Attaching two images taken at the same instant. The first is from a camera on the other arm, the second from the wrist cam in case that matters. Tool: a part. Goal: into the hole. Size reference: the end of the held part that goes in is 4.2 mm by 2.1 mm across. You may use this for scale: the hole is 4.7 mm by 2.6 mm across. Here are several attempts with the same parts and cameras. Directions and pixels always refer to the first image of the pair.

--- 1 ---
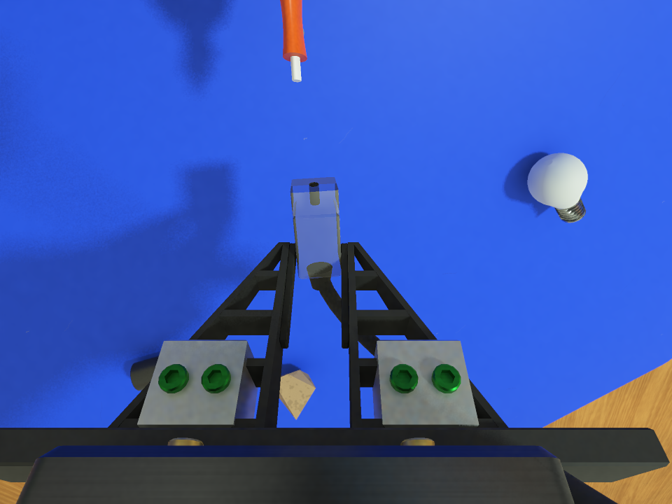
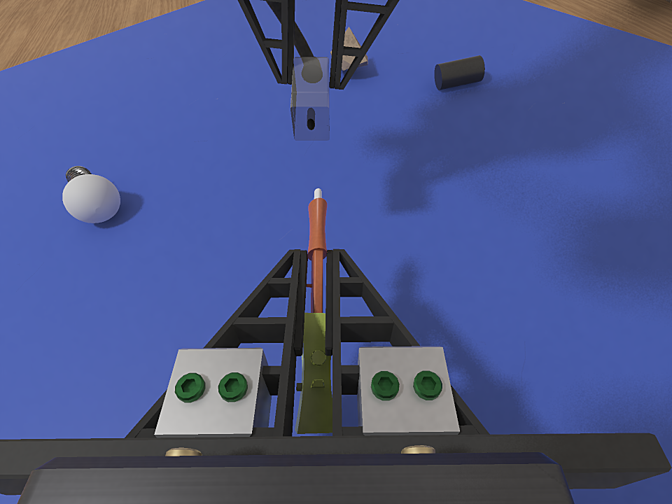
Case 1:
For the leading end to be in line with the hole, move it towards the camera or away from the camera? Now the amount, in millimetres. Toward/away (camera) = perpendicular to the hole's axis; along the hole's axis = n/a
Towards, 2.6 mm
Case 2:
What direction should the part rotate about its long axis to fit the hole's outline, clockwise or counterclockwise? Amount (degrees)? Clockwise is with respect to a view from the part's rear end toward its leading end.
Counterclockwise, 9°
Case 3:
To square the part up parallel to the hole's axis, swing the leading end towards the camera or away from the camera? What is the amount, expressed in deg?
Away, 8°
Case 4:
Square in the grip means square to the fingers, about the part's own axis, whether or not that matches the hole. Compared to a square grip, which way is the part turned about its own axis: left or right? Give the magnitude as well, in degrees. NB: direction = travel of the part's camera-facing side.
Left, 9°
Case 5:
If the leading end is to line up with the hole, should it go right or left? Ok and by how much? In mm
Right, 2.3 mm
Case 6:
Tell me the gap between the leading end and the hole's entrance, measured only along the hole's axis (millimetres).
24.3 mm

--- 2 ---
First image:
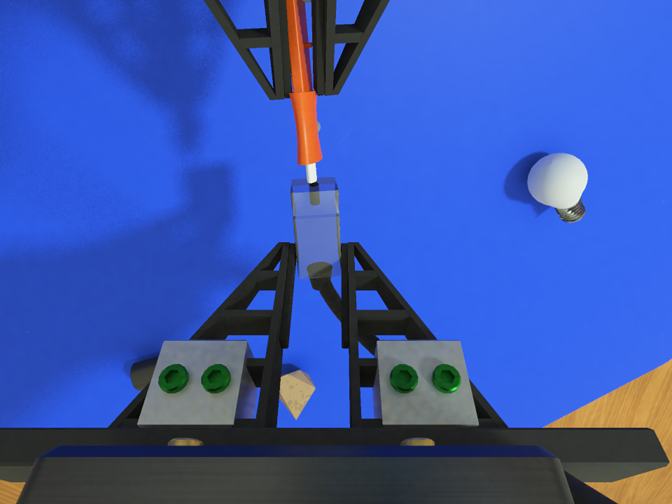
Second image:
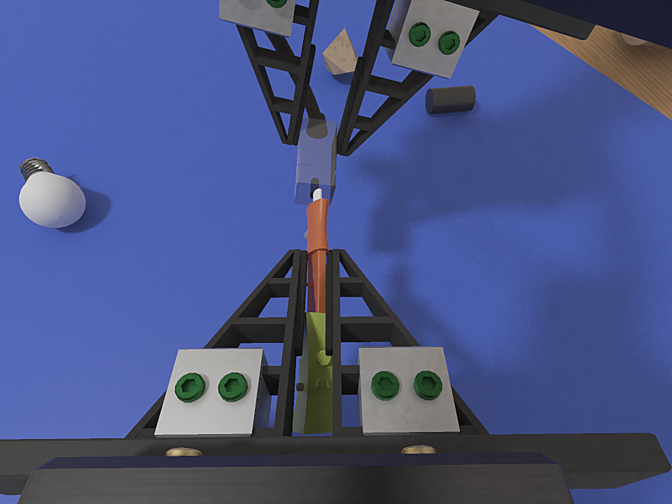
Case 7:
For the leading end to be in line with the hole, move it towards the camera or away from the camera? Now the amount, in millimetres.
Away, 7.1 mm
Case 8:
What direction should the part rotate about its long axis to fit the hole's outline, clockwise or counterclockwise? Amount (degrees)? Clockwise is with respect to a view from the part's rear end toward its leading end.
Counterclockwise, 16°
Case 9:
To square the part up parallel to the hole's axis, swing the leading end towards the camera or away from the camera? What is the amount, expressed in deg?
Away, 1°
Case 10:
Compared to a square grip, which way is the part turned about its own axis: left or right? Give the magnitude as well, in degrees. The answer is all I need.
Left, 25°
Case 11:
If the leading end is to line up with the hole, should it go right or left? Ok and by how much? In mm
Right, 0.3 mm
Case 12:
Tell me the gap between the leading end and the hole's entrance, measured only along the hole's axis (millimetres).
2.7 mm

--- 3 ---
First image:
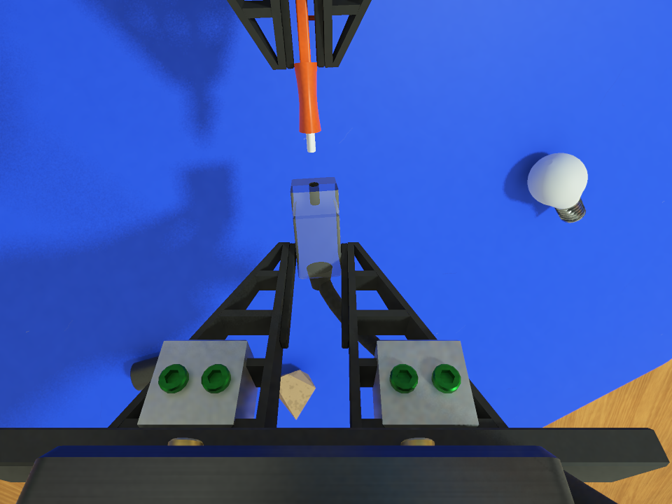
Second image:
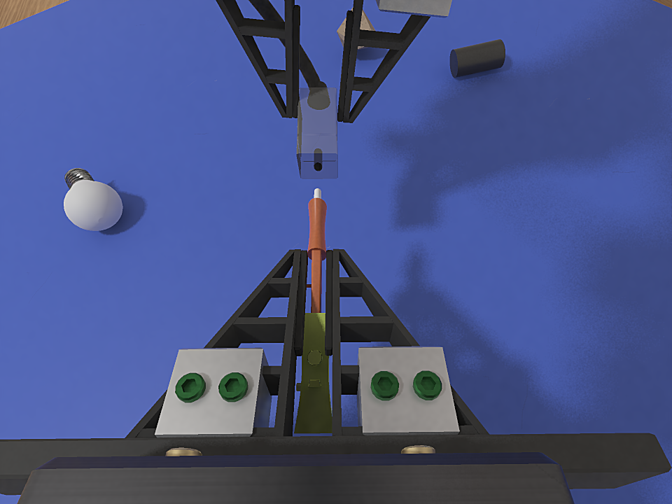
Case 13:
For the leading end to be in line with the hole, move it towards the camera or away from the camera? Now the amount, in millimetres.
0.0 mm
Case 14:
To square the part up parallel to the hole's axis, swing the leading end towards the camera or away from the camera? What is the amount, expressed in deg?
0°
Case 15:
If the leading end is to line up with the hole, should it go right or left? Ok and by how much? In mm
0.0 mm
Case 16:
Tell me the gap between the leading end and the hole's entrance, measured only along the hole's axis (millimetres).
8.4 mm

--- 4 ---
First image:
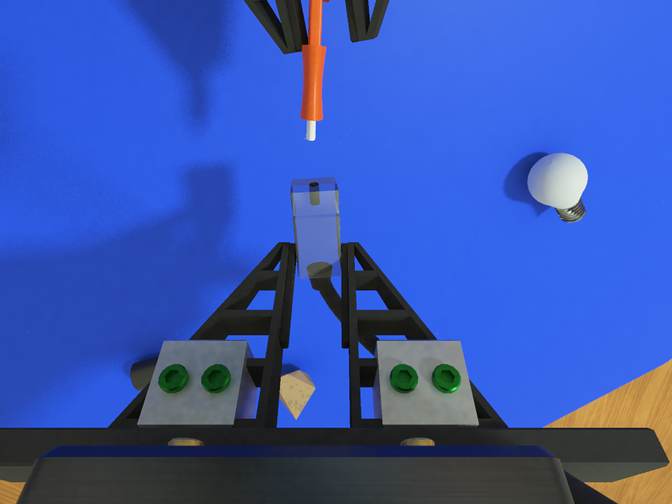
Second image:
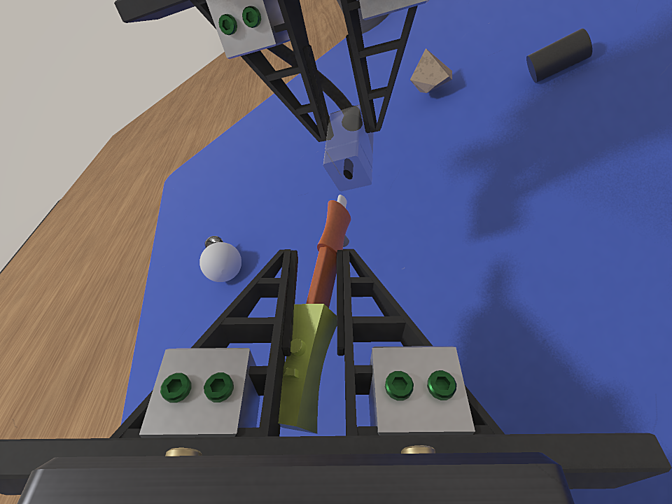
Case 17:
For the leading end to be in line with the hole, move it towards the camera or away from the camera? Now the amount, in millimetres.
Away, 2.3 mm
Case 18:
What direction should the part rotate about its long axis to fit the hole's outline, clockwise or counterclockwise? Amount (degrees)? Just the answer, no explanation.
Clockwise, 2°
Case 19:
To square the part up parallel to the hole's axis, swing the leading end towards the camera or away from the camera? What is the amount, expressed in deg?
Towards, 2°
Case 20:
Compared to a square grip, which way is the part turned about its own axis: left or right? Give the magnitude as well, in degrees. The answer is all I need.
Right, 26°
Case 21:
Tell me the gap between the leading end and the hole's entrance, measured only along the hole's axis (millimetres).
11.6 mm

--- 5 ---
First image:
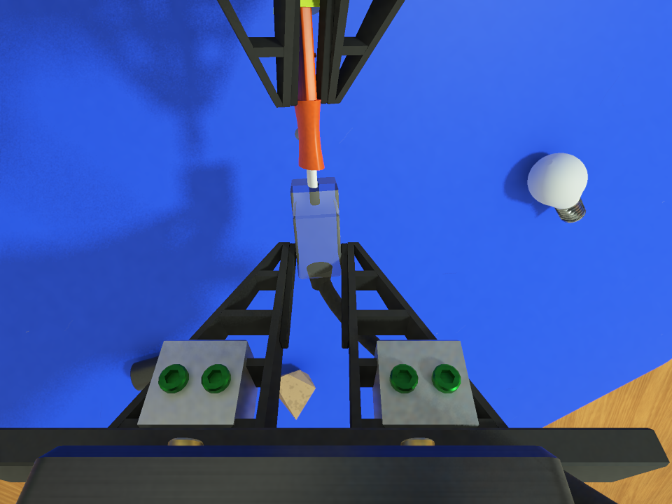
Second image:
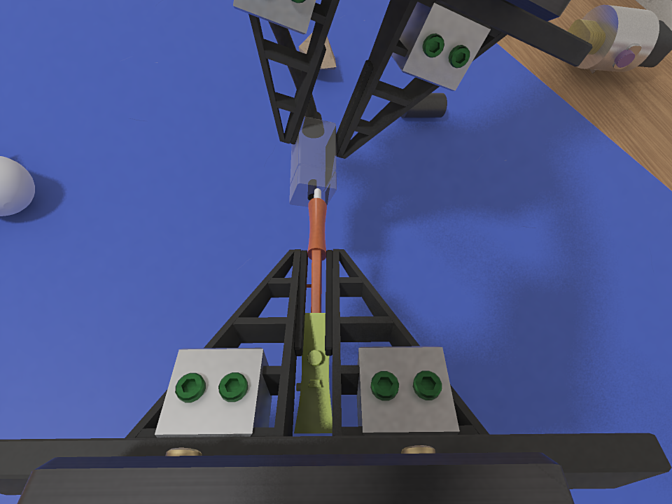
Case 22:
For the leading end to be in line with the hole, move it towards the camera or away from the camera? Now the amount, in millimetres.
Away, 5.3 mm
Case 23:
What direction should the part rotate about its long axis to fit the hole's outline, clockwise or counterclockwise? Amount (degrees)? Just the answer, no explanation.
Clockwise, 18°
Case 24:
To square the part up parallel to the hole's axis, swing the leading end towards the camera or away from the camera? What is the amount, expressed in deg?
0°
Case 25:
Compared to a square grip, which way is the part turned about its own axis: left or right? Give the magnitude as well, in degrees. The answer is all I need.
0°
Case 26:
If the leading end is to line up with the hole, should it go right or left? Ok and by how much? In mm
Right, 0.3 mm
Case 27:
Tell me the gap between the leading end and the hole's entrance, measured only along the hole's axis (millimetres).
1.0 mm
